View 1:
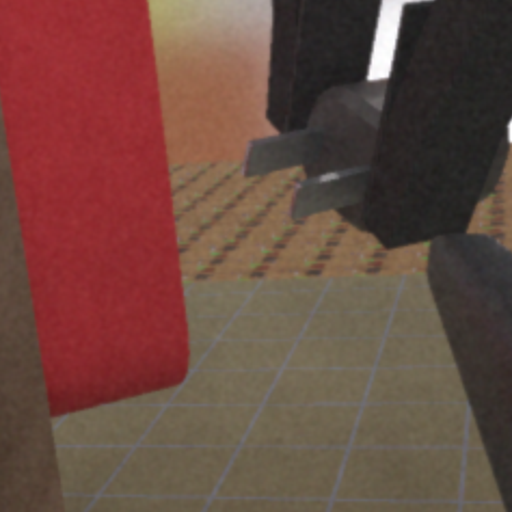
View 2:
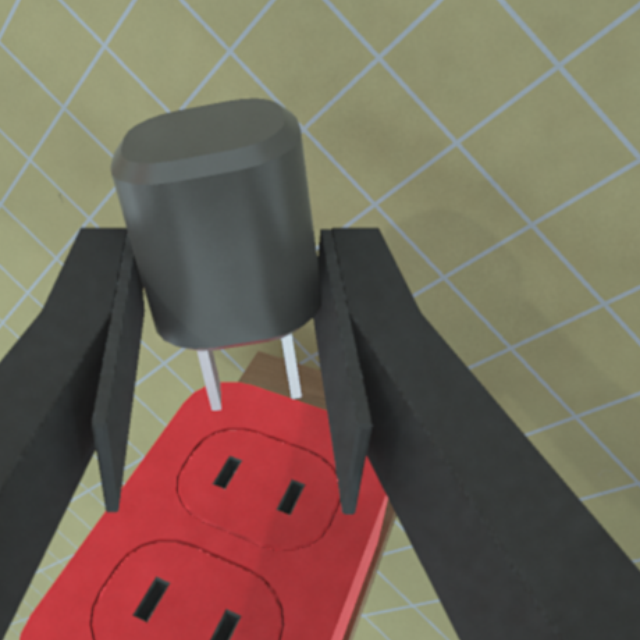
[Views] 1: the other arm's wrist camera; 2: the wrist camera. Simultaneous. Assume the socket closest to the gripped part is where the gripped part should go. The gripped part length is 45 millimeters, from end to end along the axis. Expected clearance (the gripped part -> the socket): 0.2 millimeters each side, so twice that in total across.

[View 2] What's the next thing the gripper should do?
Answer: Swing the gripped part's tail end 11° to the right and 4° nearer to the camera, pivoting on its tip. Twist it 28° clockwise, as seen from its tail end. Shift the gripped part 1.3 mm to the right and 1.4 mm further from the camera. Then push it straight in.

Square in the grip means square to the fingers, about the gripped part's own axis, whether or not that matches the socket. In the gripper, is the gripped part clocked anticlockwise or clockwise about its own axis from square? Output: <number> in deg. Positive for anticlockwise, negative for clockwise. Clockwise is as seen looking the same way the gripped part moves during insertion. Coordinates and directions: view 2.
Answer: 1
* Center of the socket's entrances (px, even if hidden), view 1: (124, 220)
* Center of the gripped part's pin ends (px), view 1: (268, 180)
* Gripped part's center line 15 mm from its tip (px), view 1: (338, 163)
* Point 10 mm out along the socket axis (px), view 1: (184, 208)
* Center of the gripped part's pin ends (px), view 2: (255, 392)
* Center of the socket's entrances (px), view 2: (258, 484)
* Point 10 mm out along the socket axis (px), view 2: (260, 448)
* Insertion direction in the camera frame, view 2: [0.01, 0.78, 0.62]
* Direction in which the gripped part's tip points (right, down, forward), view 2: [0.19, 0.82, 0.54]
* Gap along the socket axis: 25.0 mm
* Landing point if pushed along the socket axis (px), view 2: (251, 490)
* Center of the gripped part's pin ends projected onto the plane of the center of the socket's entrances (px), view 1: (121, 208)
